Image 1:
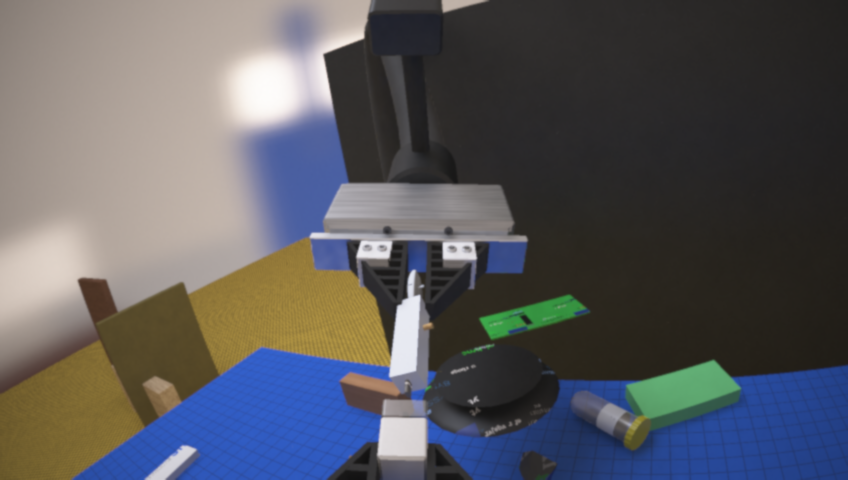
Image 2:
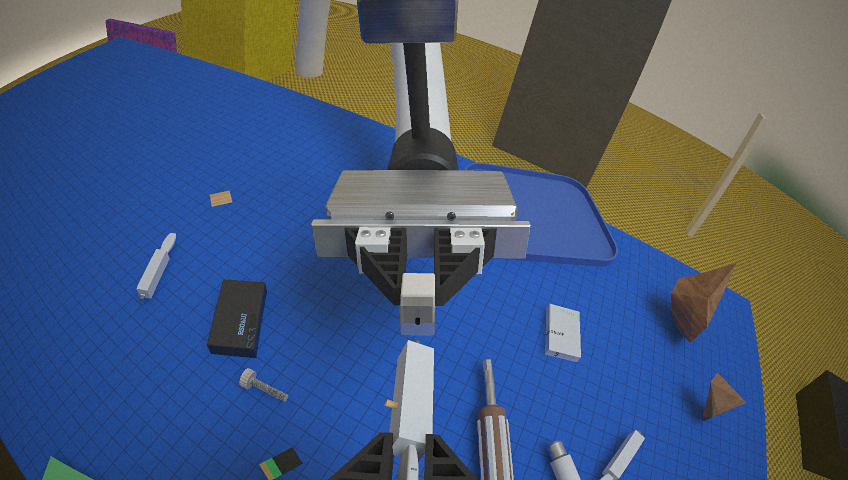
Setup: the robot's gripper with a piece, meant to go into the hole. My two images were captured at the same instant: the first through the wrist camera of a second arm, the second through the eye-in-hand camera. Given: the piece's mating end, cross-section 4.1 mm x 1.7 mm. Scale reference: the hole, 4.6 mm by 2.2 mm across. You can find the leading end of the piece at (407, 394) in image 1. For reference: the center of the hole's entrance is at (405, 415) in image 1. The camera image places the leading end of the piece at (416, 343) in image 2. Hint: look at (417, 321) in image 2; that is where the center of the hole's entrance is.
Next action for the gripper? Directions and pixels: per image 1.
Tilt the piece's tail end 4° away from the camera, pivoting on its leading end. Roll it 23° counterclockwise, as seen from its tail end. Shift the piece 1.7 mm towards the camera. Then push it straight in.
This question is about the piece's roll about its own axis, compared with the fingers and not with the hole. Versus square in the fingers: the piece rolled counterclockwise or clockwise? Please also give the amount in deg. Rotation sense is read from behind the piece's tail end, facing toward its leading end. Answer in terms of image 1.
Can't tell exactly from this view: somewhere between 45° clockwise and 12° clockwise. I'd look again from closer, or from another side.
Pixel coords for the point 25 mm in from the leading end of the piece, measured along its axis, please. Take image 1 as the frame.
(410, 348)
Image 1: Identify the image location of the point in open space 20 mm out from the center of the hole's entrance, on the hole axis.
(407, 376)
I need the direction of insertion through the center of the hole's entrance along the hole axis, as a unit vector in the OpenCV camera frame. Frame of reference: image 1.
[-0.01, 0.45, -0.89]
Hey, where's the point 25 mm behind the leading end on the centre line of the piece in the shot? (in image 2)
(413, 388)
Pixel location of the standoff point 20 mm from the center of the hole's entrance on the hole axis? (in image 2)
(416, 355)
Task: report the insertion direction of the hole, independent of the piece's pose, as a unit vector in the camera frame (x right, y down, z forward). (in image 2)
[0.01, -0.53, 0.85]
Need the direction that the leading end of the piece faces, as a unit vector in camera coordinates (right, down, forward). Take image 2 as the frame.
[0.03, -0.47, 0.88]
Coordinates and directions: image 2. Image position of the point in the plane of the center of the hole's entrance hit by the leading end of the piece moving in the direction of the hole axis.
(417, 324)
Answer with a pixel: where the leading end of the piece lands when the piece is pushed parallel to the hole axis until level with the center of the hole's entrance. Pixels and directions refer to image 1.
(406, 418)
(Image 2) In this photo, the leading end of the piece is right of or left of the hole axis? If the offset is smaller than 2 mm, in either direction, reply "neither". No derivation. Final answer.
neither
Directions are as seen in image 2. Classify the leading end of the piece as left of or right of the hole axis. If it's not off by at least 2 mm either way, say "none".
none
